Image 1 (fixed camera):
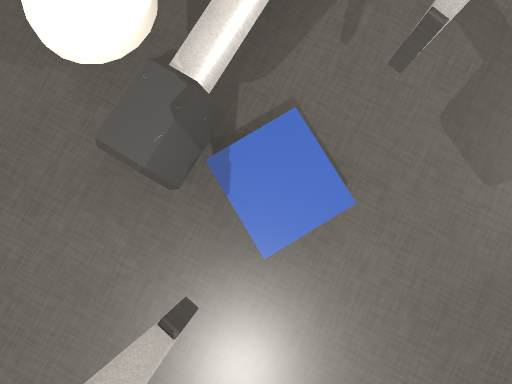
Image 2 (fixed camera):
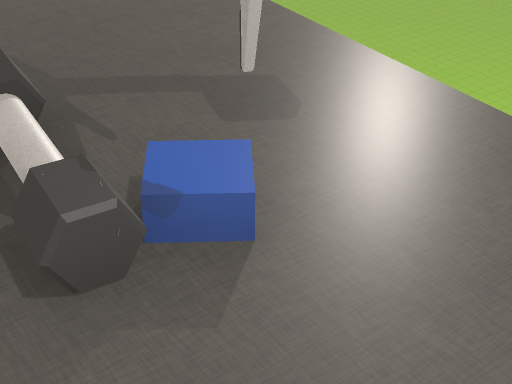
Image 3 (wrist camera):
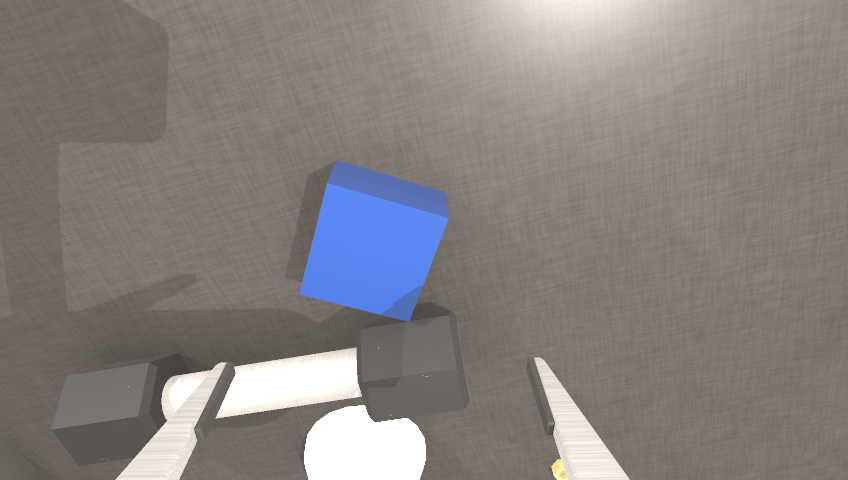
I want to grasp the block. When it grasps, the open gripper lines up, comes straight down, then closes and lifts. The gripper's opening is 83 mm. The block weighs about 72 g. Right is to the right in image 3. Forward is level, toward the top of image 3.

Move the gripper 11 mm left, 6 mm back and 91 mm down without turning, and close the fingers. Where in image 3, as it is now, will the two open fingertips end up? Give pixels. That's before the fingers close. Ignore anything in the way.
[278, 240] and [460, 238]

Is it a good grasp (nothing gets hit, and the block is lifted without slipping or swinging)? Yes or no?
Yes
